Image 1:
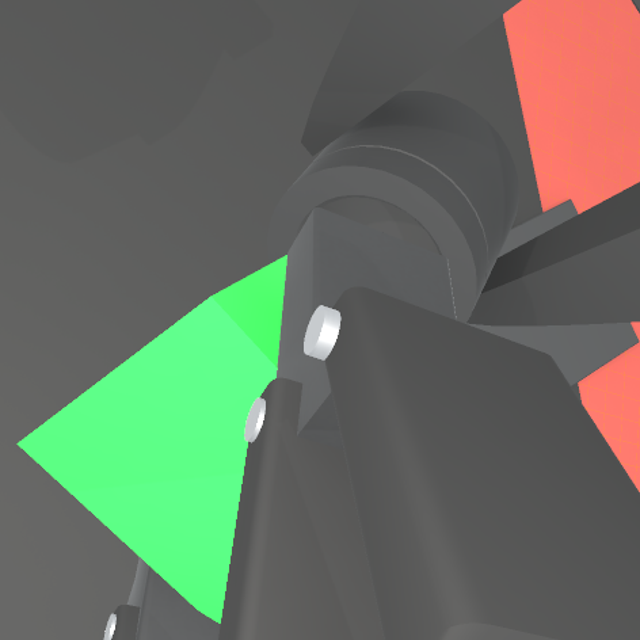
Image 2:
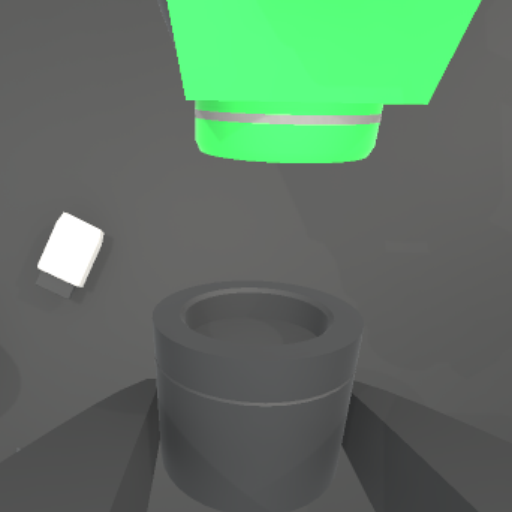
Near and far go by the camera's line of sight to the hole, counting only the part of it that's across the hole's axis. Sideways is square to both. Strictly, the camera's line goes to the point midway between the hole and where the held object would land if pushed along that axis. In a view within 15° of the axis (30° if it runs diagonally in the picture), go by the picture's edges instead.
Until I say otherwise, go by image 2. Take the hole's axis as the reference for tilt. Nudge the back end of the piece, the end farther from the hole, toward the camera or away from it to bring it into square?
Away from it
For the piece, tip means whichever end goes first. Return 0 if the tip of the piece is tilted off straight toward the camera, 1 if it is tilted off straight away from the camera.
1
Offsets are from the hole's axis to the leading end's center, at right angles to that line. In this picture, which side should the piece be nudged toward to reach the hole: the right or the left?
It should be nudged toward the left.
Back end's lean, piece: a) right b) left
a
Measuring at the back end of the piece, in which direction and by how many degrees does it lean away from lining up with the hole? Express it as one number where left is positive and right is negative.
-2°
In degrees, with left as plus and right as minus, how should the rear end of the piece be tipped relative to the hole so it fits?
+2°
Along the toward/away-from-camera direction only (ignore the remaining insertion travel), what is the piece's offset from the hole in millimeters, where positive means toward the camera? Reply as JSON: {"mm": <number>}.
{"mm": 3.4}
